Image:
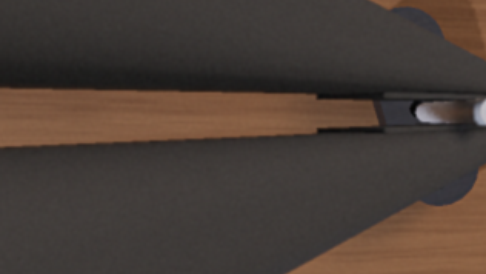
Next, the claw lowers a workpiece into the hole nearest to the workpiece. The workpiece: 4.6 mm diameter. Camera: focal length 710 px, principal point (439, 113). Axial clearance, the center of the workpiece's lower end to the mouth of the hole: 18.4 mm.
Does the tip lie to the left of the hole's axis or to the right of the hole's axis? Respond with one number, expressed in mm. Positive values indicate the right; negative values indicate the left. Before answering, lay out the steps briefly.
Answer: Tip at (425, 112), hole at (417, 108)
Gap along the axis ≈ 18.4 mm
Pushed straight in, it lands at (411, 112)
Its miss has a component of 6.4 px to the left
Scale that way ≈ 3.52 px/mm
Offset = 6.4 / 3.52 = 1.8 mm
Answer: -1.8
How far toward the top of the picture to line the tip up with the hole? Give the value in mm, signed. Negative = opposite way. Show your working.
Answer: Tip at (425, 112), hole at (417, 108)
Gap along the axis ≈ 18.4 mm
Pushed straight in, it lands at (411, 112)
Its miss has a component of 3.3 px toward the bottom of the picture
Scale that way ≈ 3.59 px/mm
Offset = 3.3 / 3.59 = 0.9 mm
Answer: 0.9
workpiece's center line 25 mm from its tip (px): (448, 112)
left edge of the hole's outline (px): (409, 108)
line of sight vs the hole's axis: 11°
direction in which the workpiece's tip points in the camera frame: [-0.23, 0.00, 0.97]
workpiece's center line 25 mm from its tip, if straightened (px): (449, 113)
